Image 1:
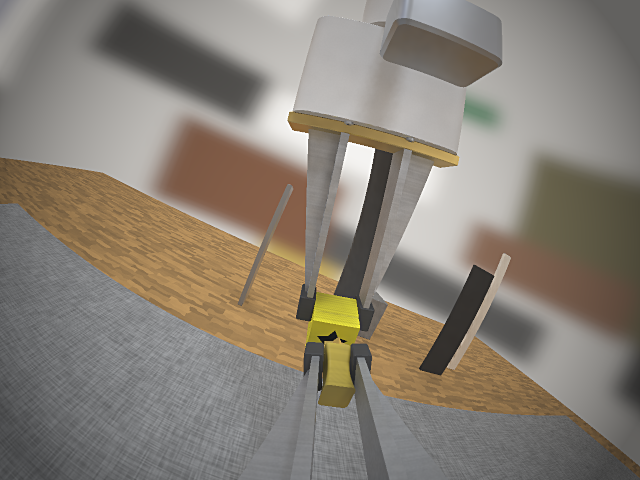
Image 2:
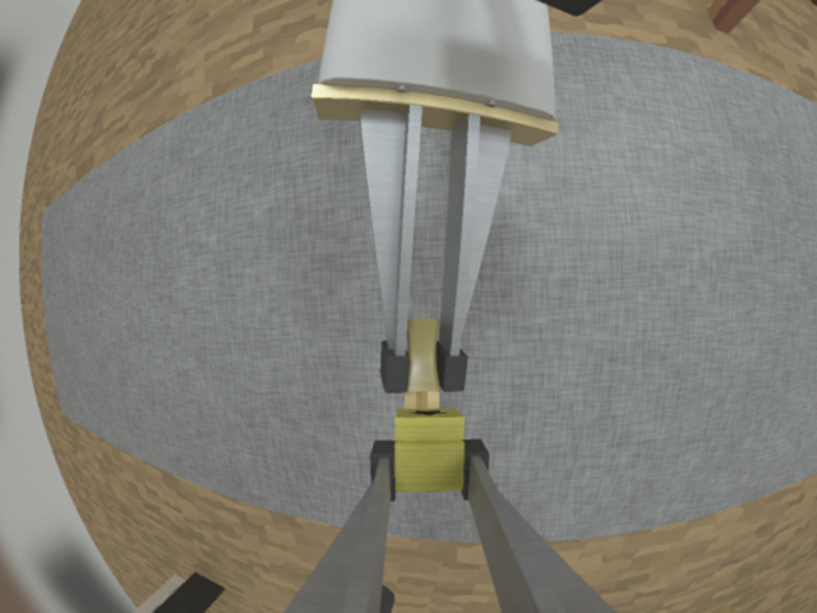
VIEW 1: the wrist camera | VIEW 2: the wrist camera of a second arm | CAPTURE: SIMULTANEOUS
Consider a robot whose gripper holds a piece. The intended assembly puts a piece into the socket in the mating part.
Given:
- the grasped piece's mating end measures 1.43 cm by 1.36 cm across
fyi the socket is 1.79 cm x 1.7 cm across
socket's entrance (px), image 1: (331, 342)
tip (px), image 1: (335, 345)
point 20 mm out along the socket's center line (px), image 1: (330, 367)
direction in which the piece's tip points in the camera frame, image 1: [0.04, -0.36, 0.93]
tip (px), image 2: (421, 408)
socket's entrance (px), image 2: (428, 412)
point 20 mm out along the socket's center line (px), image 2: (428, 365)
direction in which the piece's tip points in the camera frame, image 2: [0.00, 0.99, -0.16]
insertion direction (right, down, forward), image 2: [0.00, 0.99, -0.16]
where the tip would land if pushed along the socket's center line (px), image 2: (421, 412)
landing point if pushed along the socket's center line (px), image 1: (335, 343)
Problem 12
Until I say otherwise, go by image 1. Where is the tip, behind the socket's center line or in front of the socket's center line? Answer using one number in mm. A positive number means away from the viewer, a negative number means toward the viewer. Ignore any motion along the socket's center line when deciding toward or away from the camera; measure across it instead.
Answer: +0.8
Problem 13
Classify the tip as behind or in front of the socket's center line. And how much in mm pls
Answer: 0.8 mm behind
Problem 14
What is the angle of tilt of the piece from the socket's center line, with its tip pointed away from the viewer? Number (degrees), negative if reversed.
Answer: 0
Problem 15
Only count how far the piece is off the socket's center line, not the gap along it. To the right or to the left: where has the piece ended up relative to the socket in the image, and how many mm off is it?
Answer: To the right, 2.6 mm
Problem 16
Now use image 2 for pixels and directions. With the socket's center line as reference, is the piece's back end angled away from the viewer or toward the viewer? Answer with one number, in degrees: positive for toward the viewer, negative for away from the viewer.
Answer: 0
